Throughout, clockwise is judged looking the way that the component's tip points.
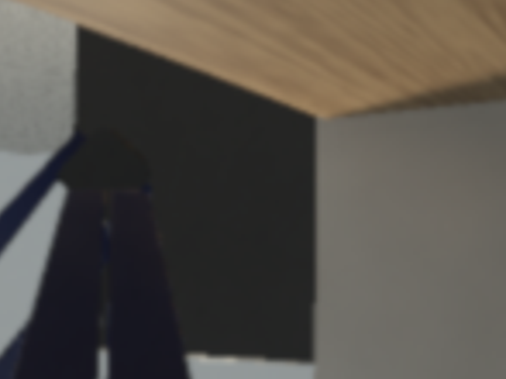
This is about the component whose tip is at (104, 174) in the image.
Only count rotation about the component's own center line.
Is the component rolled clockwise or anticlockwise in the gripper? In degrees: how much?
5° anticlockwise
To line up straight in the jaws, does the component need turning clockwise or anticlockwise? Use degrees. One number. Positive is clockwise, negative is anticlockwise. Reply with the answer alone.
5
